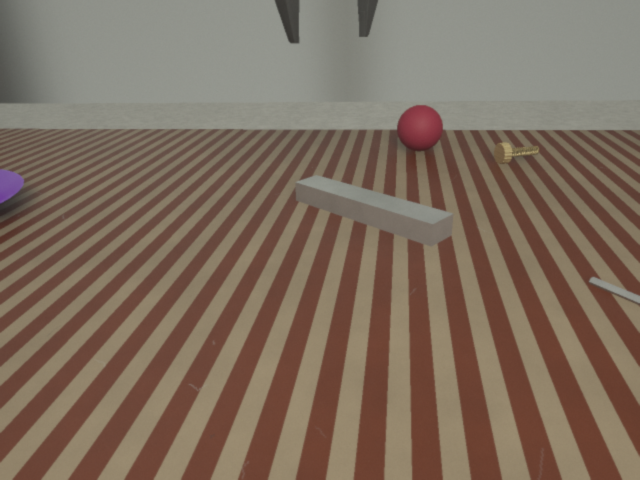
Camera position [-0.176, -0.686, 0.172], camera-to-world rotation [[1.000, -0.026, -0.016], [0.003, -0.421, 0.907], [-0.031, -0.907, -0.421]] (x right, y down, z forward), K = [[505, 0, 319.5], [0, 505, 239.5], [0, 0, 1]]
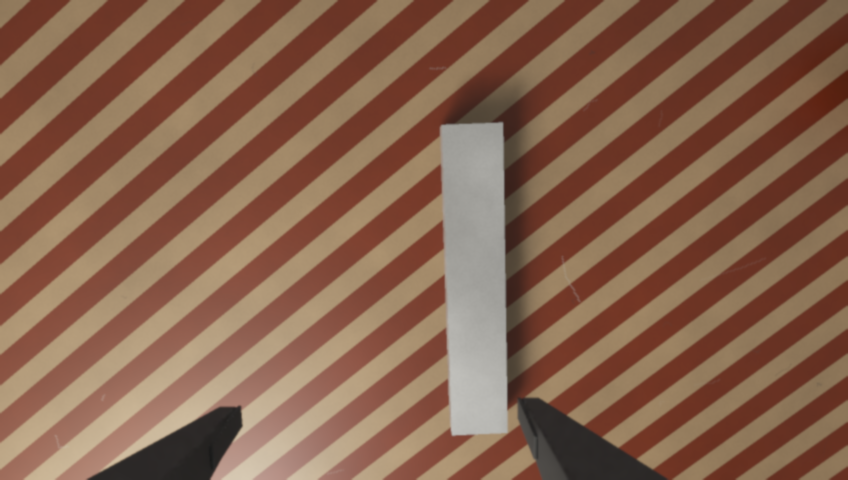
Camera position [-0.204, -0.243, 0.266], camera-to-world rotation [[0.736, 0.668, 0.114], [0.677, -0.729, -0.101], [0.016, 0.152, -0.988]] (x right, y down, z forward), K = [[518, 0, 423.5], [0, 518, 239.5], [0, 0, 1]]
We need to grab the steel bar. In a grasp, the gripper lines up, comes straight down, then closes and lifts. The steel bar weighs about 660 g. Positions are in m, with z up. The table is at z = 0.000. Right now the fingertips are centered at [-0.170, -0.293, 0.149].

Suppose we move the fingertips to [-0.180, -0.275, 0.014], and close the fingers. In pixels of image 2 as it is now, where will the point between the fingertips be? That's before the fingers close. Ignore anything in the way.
[407, 242]

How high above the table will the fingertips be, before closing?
0.014 m

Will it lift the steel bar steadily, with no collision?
No
